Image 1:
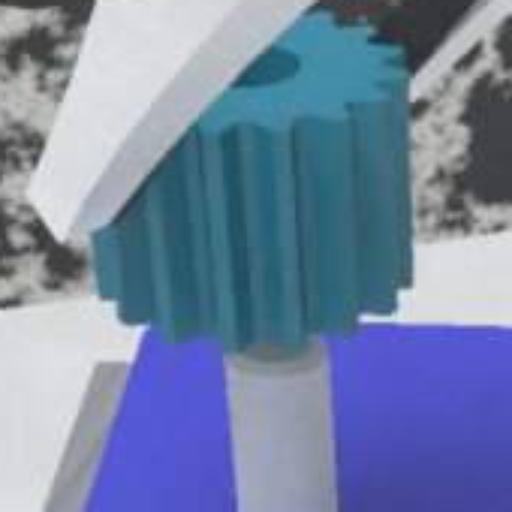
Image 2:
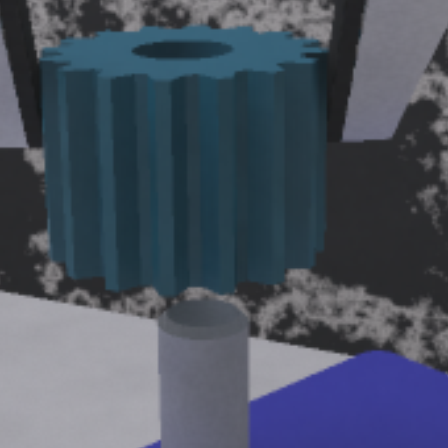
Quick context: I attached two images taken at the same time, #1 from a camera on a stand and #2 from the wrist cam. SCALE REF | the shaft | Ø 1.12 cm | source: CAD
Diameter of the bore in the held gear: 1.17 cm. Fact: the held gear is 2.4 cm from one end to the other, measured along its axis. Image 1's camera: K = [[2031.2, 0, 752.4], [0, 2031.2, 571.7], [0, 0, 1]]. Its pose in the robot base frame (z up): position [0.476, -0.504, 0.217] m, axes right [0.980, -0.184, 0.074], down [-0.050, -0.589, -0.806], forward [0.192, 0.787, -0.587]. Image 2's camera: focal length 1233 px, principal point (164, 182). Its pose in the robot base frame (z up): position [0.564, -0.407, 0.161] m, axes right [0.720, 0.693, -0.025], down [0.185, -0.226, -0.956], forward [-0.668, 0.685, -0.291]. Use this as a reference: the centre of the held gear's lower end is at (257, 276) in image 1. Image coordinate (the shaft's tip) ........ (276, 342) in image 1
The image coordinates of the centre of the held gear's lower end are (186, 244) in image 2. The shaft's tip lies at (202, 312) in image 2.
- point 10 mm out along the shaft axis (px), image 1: (270, 260)
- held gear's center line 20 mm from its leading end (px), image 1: (244, 99)
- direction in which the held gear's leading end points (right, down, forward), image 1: [-0.08, 0.81, 0.59]
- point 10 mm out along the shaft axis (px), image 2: (201, 235)
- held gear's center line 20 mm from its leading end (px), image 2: (183, 81)
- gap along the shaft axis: 8.8 mm
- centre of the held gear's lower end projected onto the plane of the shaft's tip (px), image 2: (187, 312)
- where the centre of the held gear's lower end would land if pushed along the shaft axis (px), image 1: (263, 348)

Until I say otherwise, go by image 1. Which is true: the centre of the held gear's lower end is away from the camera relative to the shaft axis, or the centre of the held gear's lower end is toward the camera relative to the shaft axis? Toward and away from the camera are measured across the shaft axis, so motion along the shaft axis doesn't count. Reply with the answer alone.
toward

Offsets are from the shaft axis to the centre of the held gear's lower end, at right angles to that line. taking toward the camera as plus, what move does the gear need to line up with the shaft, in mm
-1.2 mm

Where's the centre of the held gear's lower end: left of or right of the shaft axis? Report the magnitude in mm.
left, 1.4 mm

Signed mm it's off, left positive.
1.4 mm

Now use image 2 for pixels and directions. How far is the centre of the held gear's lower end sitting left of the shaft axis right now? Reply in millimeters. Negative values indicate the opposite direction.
1.9

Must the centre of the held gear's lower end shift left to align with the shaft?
no
